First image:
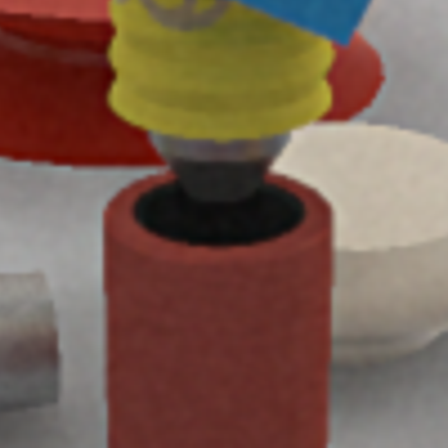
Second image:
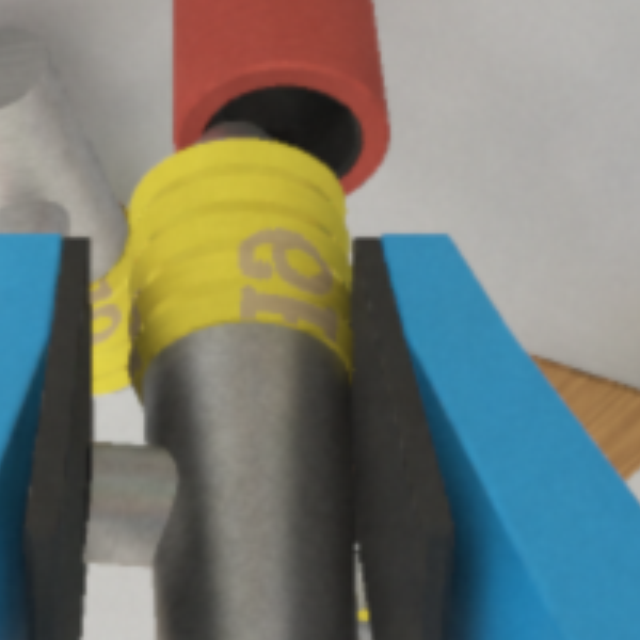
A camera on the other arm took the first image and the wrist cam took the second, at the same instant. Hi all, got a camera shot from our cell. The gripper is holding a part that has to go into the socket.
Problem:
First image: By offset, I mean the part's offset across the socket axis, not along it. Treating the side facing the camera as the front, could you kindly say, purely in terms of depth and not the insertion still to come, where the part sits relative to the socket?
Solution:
Behind it
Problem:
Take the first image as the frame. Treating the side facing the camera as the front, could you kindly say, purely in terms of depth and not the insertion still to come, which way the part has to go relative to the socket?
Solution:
Toward the front
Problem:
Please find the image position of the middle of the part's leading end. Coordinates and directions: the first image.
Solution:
(219, 187)
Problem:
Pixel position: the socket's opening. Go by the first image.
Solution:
(219, 210)
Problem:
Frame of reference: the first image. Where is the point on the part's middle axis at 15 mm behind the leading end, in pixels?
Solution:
(222, 14)
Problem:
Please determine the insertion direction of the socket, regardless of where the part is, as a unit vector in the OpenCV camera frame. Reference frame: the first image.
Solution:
[-0.07, 0.88, 0.47]
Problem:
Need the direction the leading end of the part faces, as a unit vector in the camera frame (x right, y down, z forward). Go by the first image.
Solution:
[-0.07, 0.88, 0.47]
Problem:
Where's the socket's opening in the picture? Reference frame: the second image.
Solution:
(282, 143)
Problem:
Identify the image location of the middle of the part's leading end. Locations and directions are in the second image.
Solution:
(234, 144)
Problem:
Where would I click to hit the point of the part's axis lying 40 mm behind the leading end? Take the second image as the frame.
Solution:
(253, 565)
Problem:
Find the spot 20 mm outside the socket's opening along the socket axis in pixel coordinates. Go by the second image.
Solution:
(294, 330)
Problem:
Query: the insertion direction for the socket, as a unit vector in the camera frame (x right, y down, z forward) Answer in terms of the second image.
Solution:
[0.00, -0.67, 0.74]
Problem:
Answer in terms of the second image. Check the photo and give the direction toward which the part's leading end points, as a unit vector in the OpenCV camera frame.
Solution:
[-0.01, -0.67, 0.74]
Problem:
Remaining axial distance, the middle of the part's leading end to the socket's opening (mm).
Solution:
0.2 mm
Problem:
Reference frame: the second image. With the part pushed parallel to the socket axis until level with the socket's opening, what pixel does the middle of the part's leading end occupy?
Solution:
(234, 143)
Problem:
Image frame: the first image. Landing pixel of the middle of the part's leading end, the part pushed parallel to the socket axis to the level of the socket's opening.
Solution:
(219, 189)
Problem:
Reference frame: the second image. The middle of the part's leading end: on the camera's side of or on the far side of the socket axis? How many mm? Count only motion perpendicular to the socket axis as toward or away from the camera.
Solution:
Camera's side, 0.3 mm
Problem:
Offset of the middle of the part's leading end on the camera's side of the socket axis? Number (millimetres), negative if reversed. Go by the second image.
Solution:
0.3
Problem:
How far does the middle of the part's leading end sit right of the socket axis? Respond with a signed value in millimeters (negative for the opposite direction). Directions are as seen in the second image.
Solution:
-4.1
